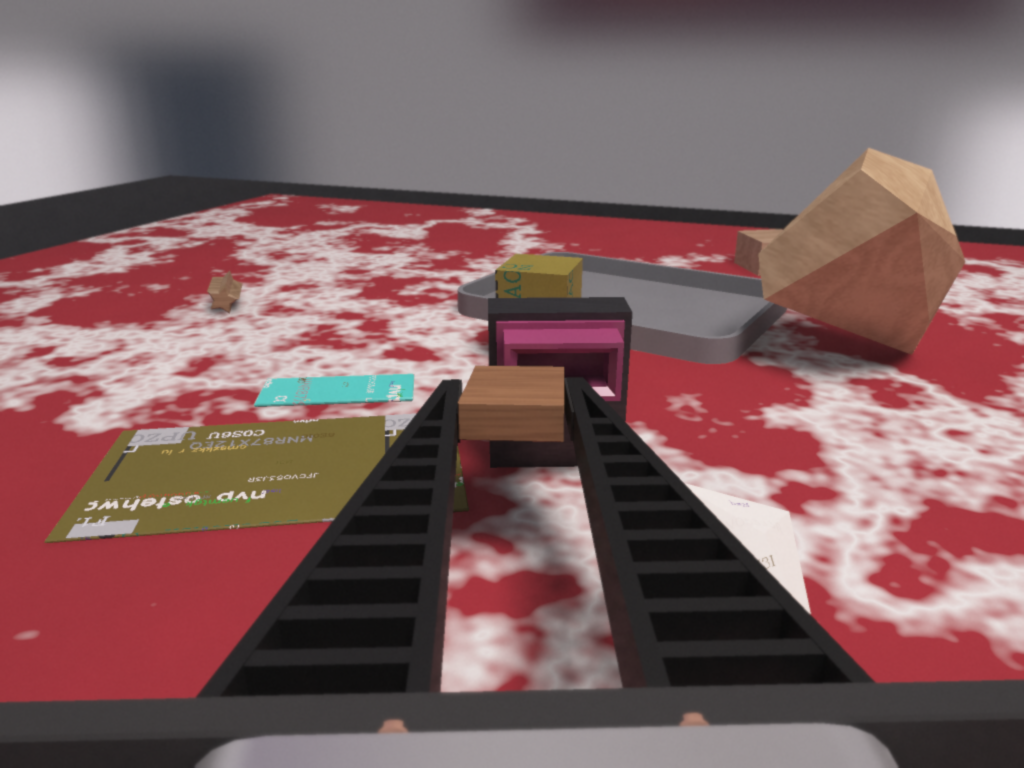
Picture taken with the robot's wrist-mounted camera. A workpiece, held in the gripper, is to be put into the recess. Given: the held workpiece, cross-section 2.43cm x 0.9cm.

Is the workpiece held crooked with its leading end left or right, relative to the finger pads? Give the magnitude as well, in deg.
Right, 5 deg
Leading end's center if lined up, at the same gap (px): (564, 376)
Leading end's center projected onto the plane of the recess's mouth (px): (519, 378)
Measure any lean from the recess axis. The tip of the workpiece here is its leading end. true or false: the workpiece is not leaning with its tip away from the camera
false
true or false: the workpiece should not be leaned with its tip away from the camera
true
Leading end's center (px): (519, 382)
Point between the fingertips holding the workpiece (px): (513, 392)
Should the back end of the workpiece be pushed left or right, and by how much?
Right, 4°
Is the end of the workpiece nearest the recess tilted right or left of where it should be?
right
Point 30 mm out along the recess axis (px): (574, 418)
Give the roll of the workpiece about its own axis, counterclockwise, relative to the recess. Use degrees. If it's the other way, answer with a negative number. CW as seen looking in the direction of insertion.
0
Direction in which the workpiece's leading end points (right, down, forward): [0.07, -0.27, 0.96]
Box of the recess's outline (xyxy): [517, 355, 610, 390]
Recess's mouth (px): (563, 372)
